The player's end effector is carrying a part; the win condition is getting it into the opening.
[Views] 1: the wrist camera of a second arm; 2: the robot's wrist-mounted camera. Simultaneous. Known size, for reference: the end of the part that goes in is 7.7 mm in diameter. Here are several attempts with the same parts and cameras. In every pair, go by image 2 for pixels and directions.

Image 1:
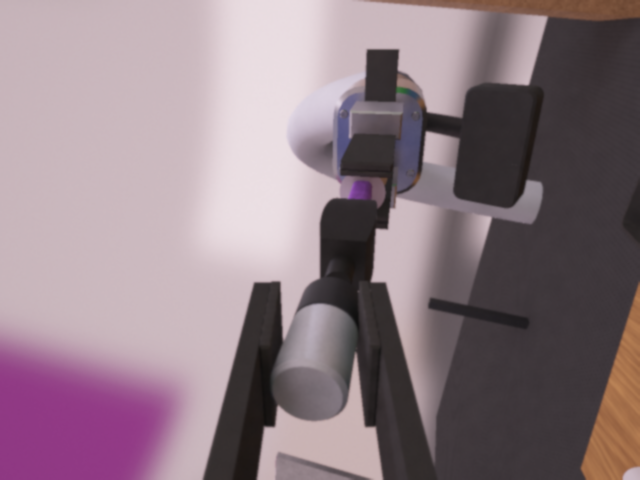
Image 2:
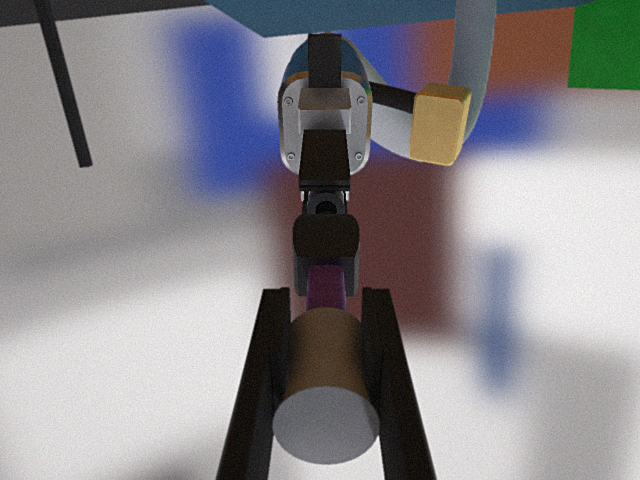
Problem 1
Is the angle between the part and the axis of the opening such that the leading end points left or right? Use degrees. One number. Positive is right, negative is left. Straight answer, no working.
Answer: 0
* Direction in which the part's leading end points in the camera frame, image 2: [0.01, -0.42, 0.91]
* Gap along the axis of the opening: 10.3 mm

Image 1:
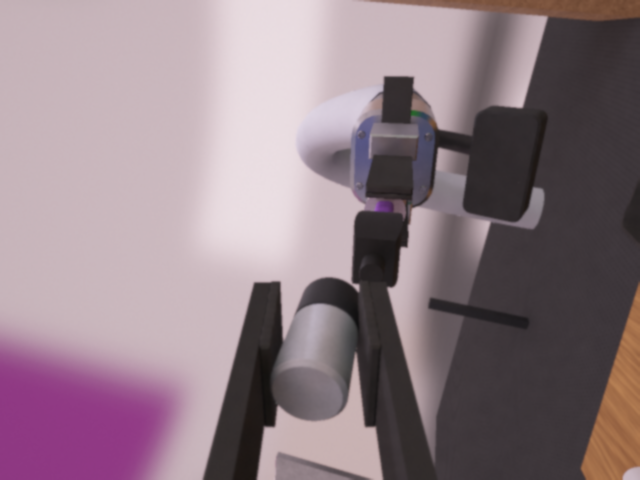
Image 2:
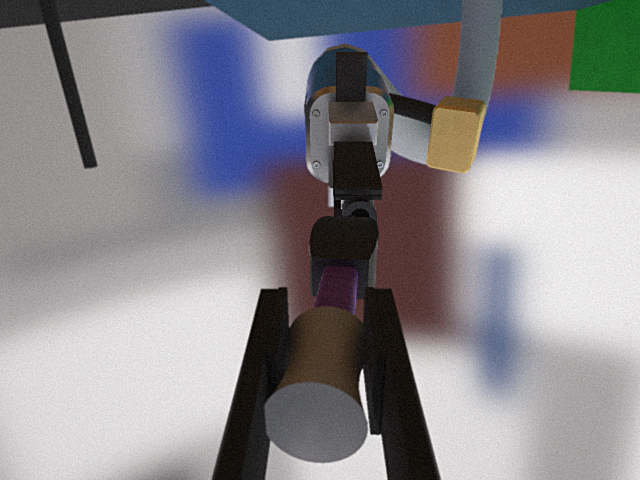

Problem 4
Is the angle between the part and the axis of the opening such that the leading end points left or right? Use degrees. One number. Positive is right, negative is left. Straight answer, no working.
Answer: 6
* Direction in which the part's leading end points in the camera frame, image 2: [0.12, -0.40, 0.91]
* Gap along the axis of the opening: 27.2 mm

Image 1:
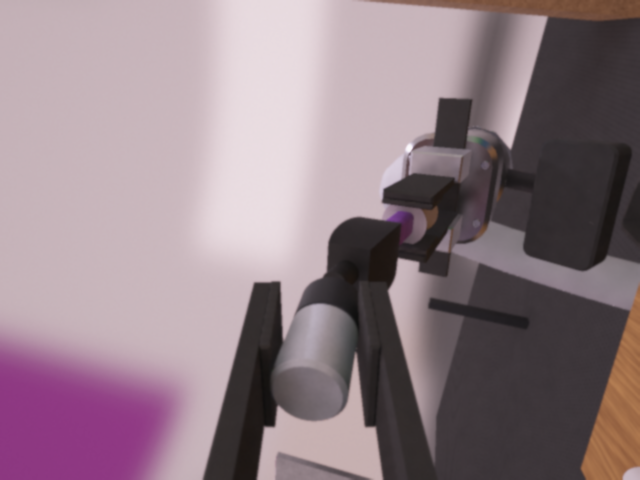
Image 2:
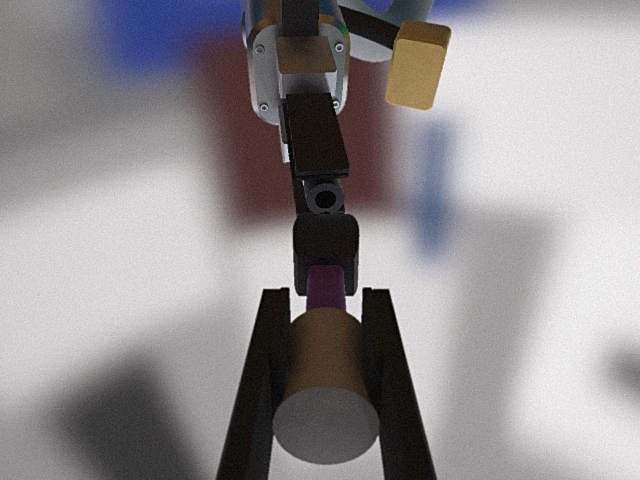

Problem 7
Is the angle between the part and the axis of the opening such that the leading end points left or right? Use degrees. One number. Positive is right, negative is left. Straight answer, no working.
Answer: 5
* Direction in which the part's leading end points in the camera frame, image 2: [0.01, -0.42, 0.91]
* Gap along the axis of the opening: 12.1 mm

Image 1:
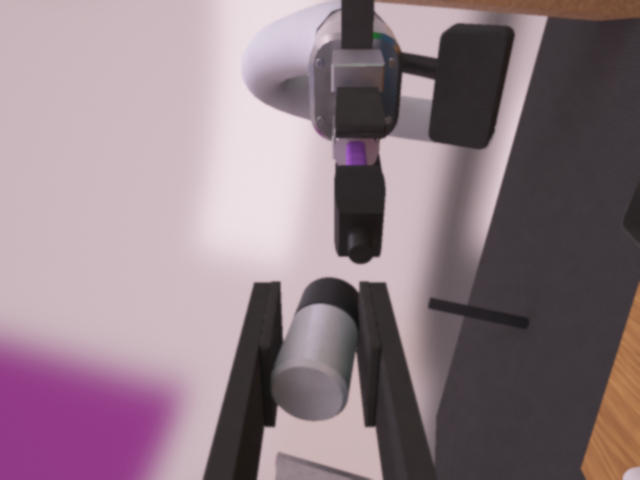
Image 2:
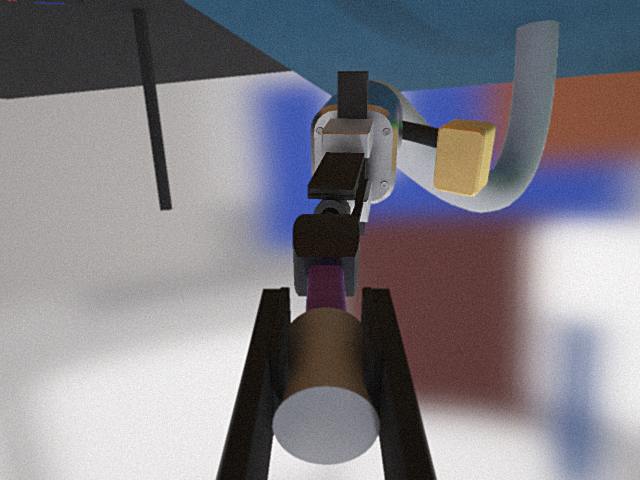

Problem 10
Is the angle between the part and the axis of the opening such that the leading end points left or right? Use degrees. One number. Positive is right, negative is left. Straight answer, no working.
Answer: -9
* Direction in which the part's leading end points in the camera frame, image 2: [0.01, -0.42, 0.91]
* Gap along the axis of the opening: 24.3 mm
